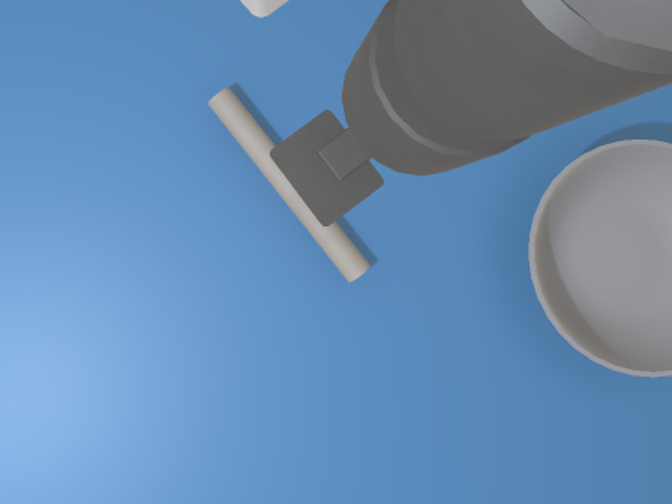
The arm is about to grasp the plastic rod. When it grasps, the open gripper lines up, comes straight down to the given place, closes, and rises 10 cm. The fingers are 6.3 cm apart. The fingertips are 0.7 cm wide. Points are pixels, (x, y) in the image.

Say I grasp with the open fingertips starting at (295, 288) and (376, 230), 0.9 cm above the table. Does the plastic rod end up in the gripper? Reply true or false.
true
